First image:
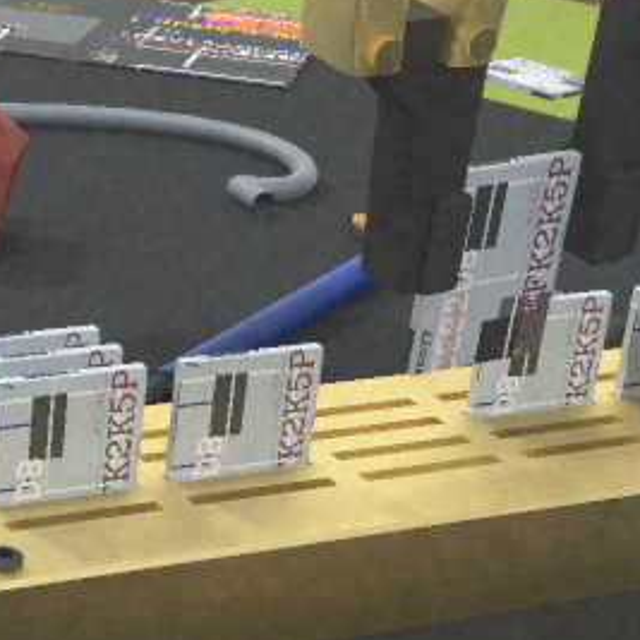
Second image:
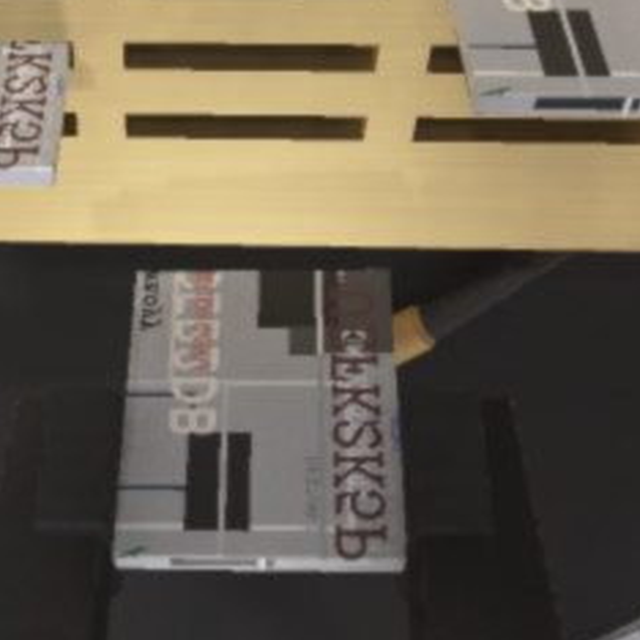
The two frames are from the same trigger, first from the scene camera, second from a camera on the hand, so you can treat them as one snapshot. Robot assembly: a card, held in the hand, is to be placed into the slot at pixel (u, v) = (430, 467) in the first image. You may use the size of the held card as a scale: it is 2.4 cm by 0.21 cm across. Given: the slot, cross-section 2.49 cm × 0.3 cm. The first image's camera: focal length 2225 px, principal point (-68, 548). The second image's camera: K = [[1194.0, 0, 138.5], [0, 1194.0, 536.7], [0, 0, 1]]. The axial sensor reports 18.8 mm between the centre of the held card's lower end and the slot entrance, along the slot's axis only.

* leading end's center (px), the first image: (470, 361)
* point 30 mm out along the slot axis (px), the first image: (460, 284)
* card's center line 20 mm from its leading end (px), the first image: (496, 238)
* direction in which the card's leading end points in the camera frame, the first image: [-0.05, 0.85, 0.53]
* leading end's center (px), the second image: (261, 277)
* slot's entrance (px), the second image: (245, 127)
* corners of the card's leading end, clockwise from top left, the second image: (137, 270), (389, 268), (387, 283), (138, 285)
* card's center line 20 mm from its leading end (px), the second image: (259, 446)
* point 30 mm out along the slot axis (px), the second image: (251, 331)
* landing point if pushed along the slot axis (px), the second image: (257, 156)
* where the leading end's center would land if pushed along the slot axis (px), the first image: (451, 475)
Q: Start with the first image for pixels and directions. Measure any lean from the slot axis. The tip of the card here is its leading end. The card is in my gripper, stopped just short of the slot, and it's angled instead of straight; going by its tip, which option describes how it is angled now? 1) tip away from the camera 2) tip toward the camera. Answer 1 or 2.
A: 1
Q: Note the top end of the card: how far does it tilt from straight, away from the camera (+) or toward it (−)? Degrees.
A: -5.0°
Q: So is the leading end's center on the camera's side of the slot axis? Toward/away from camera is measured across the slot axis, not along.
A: yes
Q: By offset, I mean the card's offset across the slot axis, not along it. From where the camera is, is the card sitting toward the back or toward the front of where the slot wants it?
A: front
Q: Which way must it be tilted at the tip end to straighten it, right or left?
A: right
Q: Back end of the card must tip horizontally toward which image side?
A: Left
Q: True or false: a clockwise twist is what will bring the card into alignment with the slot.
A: True
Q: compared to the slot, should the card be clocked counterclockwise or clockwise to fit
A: clockwise
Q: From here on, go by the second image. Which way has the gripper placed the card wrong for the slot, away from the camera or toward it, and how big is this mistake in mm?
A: Away from the camera, 4 mm.
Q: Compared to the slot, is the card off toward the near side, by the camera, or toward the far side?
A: Toward the far side, 4 mm.
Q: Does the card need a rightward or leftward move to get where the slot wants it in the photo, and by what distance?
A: Leftward, 1 mm
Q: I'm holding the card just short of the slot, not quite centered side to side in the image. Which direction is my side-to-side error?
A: Rightward.
